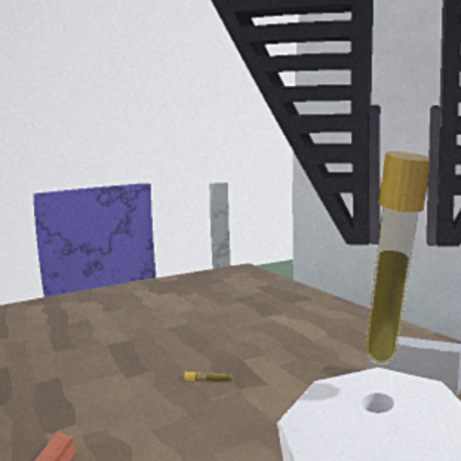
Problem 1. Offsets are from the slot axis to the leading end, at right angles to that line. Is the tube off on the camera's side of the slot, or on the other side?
the other side
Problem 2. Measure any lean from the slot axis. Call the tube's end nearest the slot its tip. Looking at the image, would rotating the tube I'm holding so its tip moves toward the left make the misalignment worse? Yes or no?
Yes
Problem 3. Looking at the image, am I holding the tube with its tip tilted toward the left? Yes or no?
Yes
